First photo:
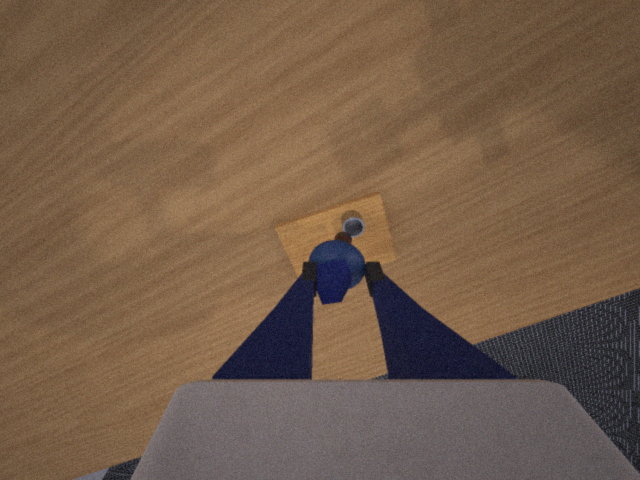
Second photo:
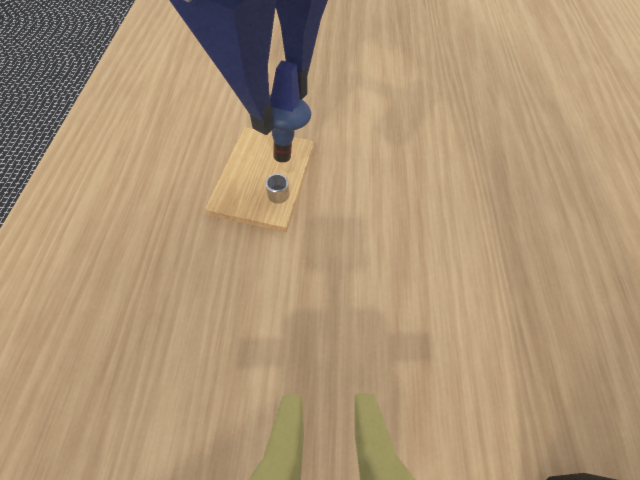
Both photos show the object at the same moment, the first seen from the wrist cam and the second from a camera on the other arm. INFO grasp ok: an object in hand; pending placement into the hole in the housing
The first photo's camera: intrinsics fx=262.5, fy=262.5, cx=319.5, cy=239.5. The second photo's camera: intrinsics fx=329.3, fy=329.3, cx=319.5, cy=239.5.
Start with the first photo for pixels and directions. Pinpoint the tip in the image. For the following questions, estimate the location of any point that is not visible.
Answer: [343, 239]
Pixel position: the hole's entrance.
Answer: [353, 227]
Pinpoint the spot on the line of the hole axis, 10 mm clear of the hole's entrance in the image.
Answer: [355, 233]
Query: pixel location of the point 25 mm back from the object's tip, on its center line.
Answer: [338, 257]
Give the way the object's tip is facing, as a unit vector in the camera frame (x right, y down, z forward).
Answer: [0.19, -0.45, 0.87]
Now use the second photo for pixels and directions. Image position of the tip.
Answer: [282, 157]
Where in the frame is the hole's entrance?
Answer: [276, 182]
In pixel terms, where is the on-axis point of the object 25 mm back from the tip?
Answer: [283, 126]
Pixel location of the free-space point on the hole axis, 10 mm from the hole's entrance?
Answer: [275, 173]
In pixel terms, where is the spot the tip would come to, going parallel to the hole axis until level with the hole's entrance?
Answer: [283, 173]
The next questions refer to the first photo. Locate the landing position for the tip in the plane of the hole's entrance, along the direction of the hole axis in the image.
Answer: [341, 228]
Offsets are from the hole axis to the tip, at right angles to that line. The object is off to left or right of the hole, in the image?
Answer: Left
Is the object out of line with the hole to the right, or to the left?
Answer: left
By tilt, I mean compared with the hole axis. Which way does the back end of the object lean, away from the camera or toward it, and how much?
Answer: Toward the camera, 3.0 degrees.
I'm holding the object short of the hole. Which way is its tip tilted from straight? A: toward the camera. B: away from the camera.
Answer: B
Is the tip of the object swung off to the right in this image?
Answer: Yes.
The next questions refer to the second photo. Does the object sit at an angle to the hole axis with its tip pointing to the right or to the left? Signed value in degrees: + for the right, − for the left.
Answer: -7.4
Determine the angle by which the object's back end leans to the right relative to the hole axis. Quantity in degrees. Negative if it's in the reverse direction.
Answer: 7.4
